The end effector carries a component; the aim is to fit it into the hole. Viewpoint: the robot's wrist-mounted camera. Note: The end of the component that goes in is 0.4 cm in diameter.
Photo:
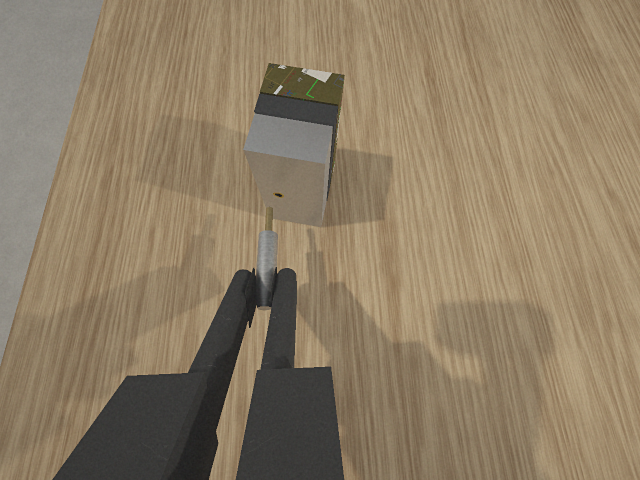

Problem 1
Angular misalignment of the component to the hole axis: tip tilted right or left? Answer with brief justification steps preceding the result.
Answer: Tip at [269, 208]
50 mm back along its center line: [265, 291]
If it were straight, that would be at [246, 294]
The difference has a component of 16.7 px right
At about 2.02 px/mm, that's 16.7 / 2.02 = 8.3 mm
Its tail end leans asin(8.3 / 50) = 10° that way, so its tip points left
So: Left
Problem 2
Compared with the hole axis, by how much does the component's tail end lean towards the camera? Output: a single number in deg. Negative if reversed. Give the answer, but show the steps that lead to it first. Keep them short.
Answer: If it were straight, the component would be seen about 68° from end-on
It's seen about 54° from end-on
Its tail end leans 68 - 54 = 14° towards the camera, so its tip points away from the camera
So: 14
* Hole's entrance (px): [278, 195]
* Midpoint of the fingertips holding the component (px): [266, 284]
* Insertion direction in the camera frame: [0.18, -0.93, 0.30]
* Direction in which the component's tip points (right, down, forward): [-0.04, -0.87, 0.49]
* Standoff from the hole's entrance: 9.4 mm
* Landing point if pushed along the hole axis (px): [273, 193]
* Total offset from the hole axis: 3.1 mm
